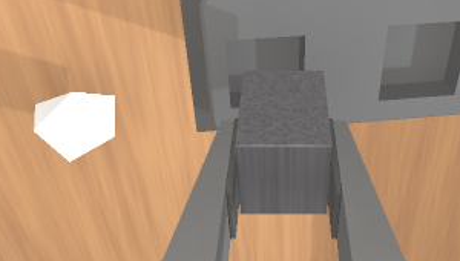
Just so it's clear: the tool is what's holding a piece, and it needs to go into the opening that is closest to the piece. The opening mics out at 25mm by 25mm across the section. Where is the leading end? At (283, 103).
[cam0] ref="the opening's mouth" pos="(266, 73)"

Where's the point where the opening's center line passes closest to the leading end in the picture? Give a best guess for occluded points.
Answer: (271, 96)
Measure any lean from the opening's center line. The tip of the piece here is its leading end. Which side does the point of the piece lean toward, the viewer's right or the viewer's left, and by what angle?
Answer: The viewer's right, 8°
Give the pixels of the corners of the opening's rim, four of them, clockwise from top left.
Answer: (225, 40), (305, 35), (303, 103), (230, 108)
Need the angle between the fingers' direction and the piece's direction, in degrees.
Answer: 0 degrees
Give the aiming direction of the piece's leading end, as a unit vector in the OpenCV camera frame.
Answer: [0.00, -0.63, 0.77]
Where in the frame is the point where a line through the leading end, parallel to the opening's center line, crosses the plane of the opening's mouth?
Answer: (277, 80)
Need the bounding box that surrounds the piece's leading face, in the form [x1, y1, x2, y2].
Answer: [243, 70, 323, 134]
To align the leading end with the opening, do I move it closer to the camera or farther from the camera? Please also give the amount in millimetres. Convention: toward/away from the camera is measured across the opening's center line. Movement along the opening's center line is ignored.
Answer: Closer, 3.6 mm
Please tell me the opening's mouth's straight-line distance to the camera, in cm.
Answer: 17.1 cm
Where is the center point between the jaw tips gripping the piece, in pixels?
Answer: (283, 141)
